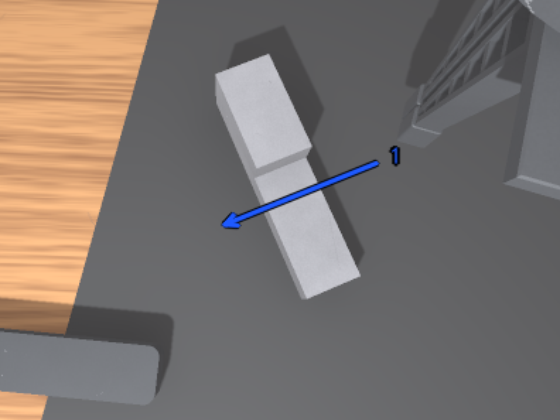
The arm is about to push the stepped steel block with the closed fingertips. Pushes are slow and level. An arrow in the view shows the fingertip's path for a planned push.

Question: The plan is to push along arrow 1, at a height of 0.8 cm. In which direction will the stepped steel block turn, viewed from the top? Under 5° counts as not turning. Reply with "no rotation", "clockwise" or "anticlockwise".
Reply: clockwise

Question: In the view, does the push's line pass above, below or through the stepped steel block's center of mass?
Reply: Below it

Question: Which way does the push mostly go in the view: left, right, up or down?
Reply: left

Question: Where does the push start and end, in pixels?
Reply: From (376, 163) to (225, 224)
